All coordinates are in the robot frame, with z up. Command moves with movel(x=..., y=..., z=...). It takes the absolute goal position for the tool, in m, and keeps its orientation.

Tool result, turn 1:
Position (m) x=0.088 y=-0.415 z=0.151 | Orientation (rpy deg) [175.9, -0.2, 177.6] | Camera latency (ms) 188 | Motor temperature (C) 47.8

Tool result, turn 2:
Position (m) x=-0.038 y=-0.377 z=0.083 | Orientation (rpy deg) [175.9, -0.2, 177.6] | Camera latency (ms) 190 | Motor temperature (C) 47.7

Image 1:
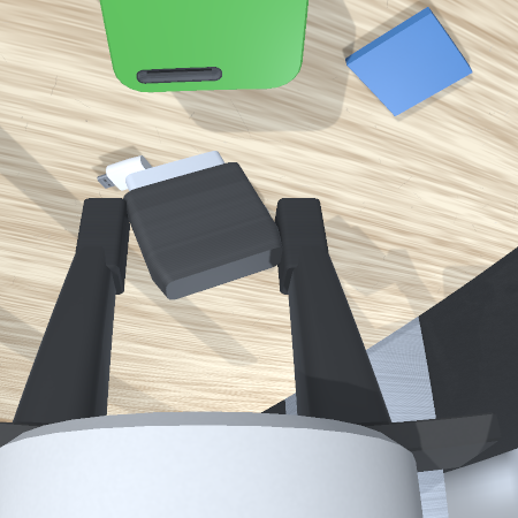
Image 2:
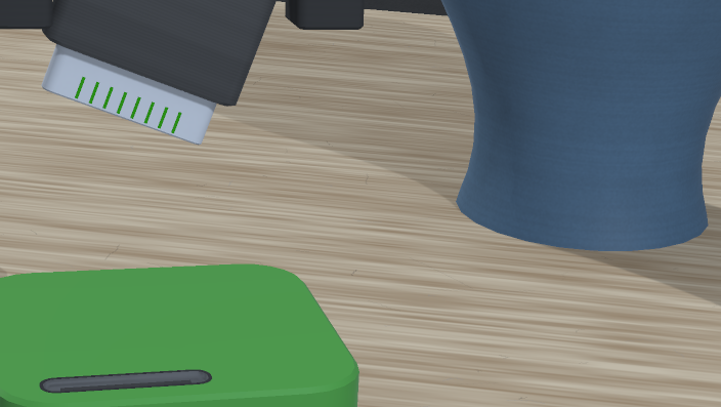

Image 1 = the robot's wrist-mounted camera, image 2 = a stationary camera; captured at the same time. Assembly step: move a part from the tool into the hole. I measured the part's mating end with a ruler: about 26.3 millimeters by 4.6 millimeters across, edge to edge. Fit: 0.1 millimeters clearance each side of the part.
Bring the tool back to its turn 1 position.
movel(x=0.088, y=-0.415, z=0.151)

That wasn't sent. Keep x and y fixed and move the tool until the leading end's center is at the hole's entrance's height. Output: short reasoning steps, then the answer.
Now at x=-0.038 y=-0.377 z=0.083
Move by x=0.000 y=0.000 z=-0.043
x: -0.038 + 0.000 = -0.038
y: -0.377 + 0.000 = -0.377
z: 0.083 - 0.043 = 0.040
Answer: movel(x=-0.038, y=-0.377, z=0.040)
